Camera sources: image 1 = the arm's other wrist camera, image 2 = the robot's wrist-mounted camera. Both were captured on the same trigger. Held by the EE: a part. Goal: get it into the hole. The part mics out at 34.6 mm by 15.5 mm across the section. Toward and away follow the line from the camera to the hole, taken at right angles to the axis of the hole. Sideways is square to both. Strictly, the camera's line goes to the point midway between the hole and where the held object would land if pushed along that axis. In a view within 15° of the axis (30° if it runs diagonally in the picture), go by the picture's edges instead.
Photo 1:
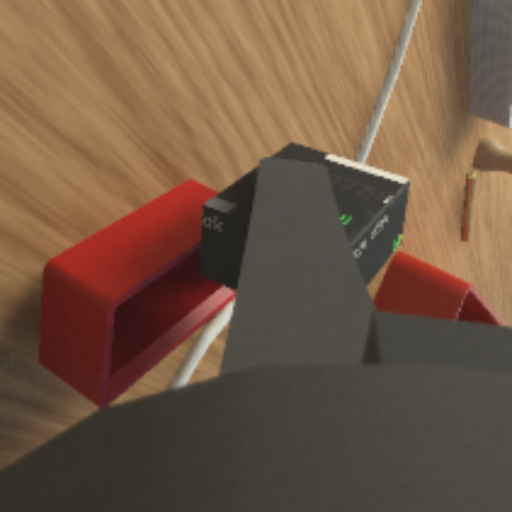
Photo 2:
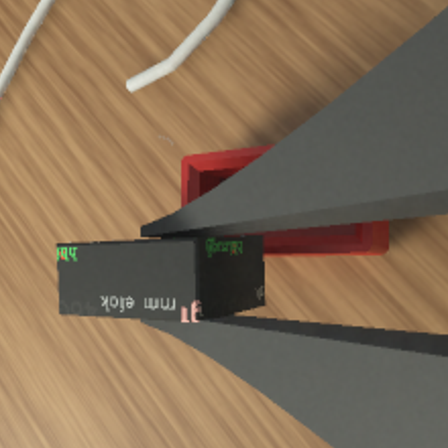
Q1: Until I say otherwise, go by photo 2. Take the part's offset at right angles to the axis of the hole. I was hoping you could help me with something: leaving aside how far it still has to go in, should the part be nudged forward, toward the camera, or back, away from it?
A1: forward
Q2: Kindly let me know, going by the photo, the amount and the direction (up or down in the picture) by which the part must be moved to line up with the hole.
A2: Up, 18 mm
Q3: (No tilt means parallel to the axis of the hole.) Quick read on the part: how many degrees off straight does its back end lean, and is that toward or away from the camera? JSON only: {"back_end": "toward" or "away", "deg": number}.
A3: {"back_end": "away", "deg": 2}
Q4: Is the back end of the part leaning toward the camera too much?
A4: No
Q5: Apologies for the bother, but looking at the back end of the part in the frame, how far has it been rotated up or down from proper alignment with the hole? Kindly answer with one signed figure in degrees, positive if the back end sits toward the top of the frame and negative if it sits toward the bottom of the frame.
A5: -5°
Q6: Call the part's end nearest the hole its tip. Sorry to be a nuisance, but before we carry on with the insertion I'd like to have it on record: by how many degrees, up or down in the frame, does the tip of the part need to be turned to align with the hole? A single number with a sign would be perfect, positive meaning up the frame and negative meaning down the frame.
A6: -5°
